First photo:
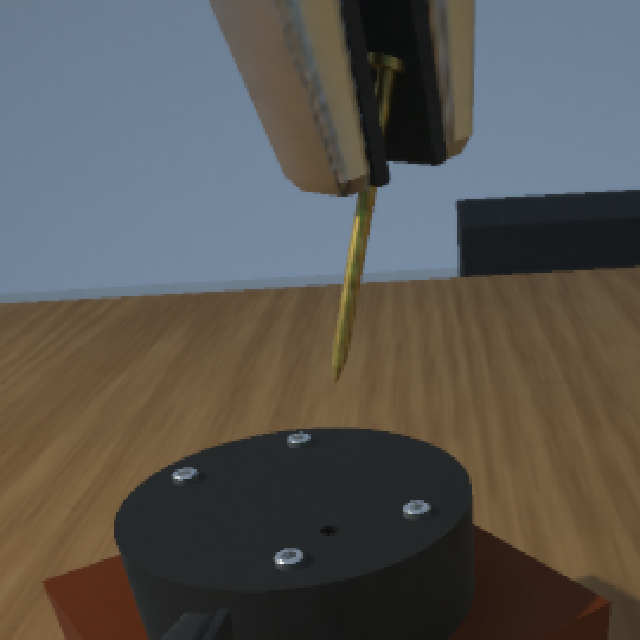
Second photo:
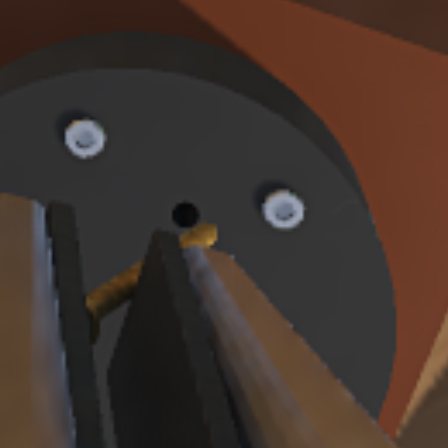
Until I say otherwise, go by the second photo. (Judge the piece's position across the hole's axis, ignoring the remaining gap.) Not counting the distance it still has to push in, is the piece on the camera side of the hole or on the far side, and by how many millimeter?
On the camera side, 7.9 mm.
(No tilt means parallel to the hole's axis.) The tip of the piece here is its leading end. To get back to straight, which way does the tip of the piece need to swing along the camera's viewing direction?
Toward the camera
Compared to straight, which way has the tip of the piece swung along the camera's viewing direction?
Away from the camera
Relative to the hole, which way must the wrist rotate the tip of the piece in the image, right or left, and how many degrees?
Left, 18 degrees
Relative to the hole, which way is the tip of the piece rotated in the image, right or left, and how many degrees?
Right, 18 degrees
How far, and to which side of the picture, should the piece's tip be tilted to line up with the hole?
18° to the left
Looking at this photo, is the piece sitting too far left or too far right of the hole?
It's sitting too far right.
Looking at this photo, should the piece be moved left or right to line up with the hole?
It should be moved left.
